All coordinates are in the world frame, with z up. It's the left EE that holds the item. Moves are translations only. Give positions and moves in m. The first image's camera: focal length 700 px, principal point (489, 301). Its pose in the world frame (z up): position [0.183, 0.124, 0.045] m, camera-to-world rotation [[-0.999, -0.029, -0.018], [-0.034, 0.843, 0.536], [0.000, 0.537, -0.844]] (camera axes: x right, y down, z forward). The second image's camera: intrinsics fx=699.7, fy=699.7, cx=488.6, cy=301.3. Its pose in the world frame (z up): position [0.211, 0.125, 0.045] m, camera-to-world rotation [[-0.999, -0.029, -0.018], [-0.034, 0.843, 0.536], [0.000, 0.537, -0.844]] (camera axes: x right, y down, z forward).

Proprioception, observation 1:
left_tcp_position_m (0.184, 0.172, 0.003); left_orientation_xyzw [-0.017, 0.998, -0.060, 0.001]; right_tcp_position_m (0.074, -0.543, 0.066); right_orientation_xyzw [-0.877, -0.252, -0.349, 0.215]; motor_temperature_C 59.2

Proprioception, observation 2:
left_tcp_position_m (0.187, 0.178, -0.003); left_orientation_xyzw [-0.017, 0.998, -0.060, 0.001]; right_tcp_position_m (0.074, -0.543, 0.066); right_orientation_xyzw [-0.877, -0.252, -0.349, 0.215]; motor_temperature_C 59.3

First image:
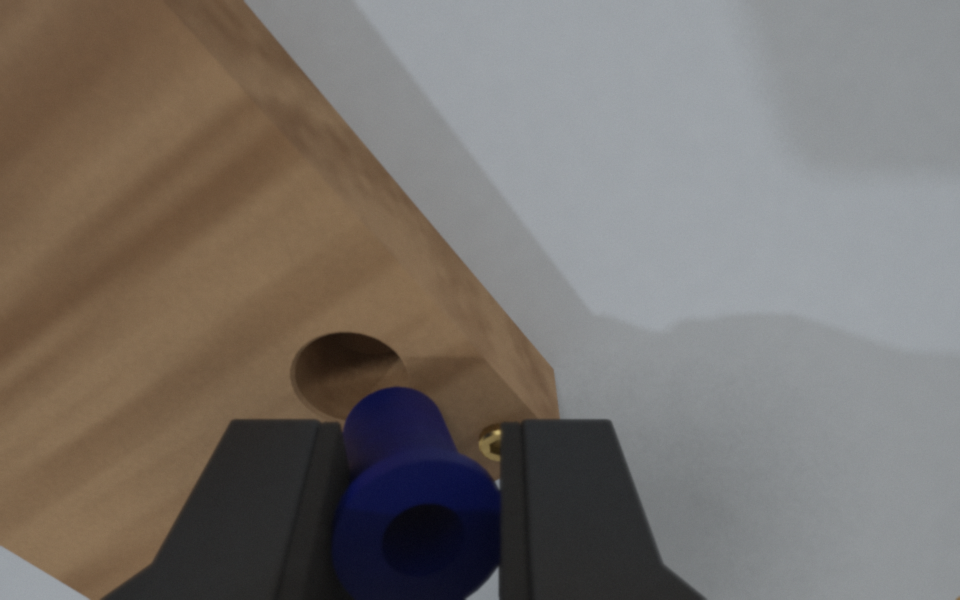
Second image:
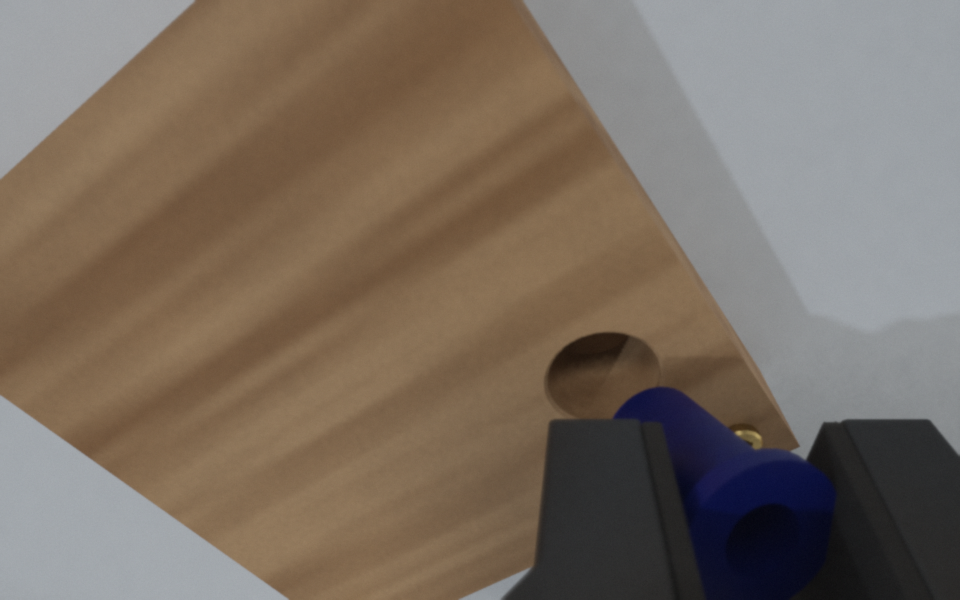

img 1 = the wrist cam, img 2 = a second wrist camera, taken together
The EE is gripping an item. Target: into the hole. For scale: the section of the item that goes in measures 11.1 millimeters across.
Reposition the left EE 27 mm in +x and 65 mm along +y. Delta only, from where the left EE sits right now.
(0.027, 0.065, 0.000)
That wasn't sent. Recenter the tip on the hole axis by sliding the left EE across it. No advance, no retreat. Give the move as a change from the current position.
(0.005, -0.004, 0.000)
